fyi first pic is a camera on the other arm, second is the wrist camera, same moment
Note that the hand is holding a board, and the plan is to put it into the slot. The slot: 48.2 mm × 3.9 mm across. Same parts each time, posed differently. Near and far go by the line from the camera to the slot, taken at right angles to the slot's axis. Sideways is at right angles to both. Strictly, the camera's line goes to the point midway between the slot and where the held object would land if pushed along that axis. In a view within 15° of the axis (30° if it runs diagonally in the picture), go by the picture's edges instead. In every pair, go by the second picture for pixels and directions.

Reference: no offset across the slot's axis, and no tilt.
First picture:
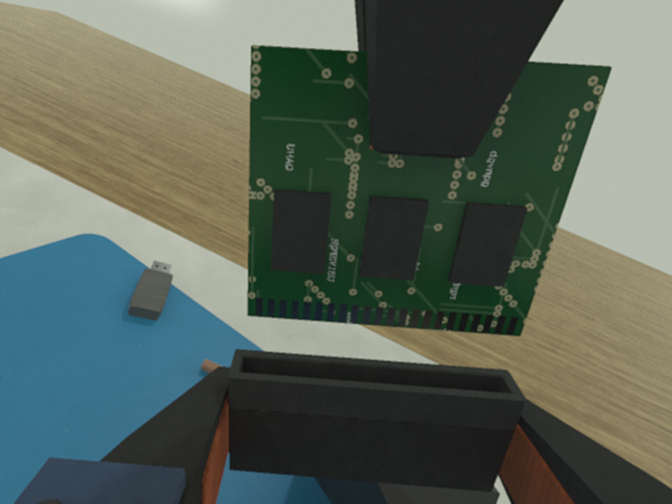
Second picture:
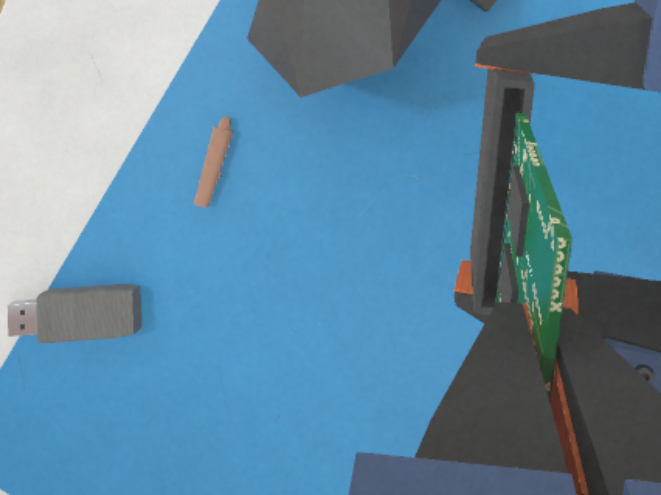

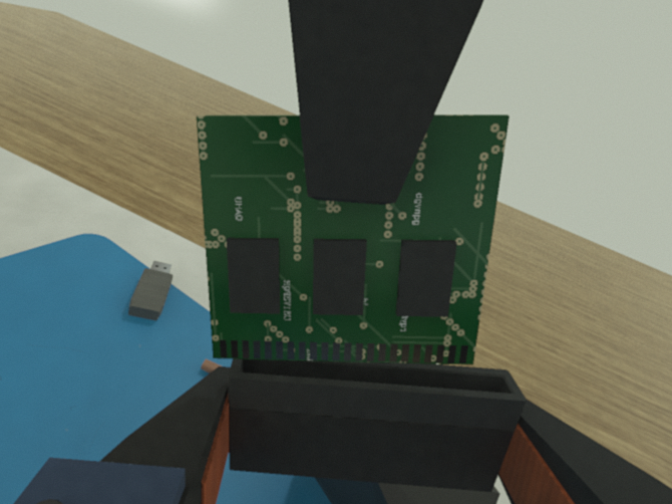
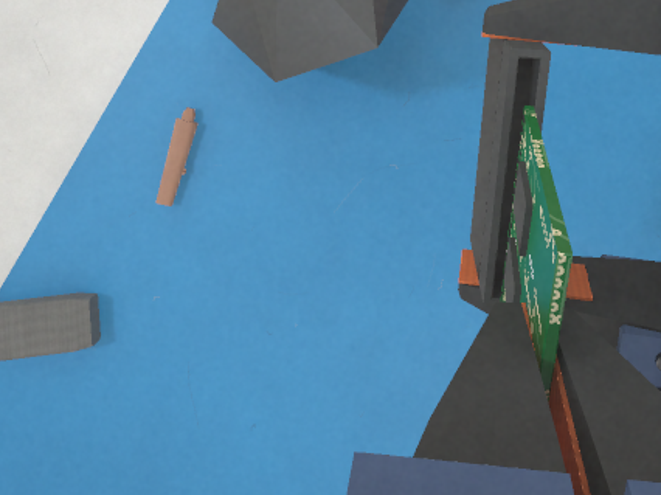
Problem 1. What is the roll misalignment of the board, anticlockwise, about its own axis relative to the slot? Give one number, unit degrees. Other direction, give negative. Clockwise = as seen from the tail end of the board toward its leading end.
0
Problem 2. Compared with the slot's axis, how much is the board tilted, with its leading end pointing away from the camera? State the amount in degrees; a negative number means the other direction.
-1
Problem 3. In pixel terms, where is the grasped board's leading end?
(513, 221)
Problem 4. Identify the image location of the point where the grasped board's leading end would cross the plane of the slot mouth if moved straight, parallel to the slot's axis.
(511, 215)
